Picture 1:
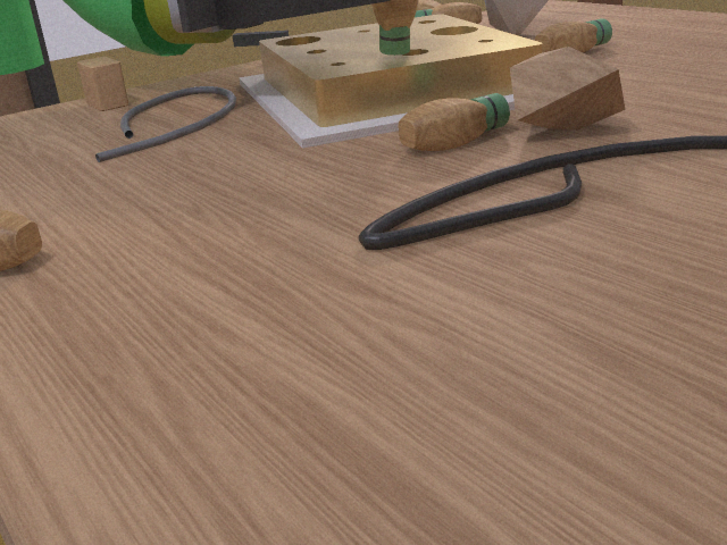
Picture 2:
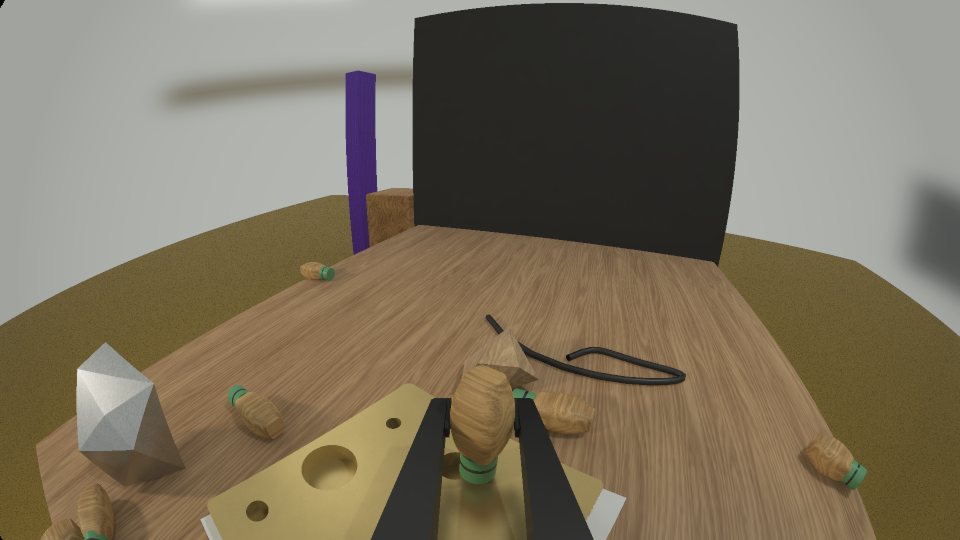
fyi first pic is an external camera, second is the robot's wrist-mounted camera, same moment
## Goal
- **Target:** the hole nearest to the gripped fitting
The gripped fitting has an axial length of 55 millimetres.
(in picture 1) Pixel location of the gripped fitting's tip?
(394, 50)
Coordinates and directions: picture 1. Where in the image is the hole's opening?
(413, 52)
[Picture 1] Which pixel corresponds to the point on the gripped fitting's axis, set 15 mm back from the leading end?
(394, 23)
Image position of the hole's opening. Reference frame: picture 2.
(455, 465)
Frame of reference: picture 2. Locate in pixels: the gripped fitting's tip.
(477, 471)
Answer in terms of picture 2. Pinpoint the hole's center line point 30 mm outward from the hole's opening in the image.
(452, 425)
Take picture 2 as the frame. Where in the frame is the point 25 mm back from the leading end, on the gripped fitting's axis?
(481, 433)
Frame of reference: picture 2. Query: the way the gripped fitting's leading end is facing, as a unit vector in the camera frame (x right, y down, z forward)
[-0.06, 0.96, 0.26]
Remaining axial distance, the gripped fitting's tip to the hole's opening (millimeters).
2.8 mm
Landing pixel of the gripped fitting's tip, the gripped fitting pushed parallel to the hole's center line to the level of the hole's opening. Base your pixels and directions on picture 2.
(477, 474)
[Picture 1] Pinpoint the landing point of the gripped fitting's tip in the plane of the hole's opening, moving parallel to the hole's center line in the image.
(395, 56)
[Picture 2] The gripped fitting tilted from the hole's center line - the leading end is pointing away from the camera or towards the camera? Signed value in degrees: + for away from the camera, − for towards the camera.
-6
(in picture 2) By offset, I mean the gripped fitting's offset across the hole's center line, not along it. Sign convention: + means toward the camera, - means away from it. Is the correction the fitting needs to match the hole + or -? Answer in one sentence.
The correction is -.
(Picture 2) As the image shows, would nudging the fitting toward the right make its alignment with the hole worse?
Yes
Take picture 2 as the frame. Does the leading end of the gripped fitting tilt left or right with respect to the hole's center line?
left
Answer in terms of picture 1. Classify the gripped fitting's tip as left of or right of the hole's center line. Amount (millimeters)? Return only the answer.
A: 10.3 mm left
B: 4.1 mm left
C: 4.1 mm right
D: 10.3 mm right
A
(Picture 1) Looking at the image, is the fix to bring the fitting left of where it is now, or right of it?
The fix is to bring it right.
